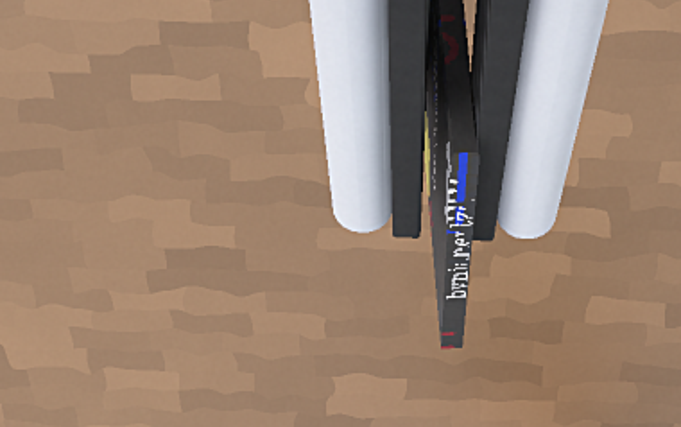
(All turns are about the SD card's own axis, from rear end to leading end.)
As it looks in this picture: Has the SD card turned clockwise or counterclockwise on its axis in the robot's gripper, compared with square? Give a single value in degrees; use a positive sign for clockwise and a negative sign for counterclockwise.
-6
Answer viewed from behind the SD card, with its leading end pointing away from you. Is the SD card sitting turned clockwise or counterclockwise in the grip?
Counterclockwise
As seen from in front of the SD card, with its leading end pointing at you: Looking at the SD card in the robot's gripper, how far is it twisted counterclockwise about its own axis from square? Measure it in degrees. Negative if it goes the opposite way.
-6
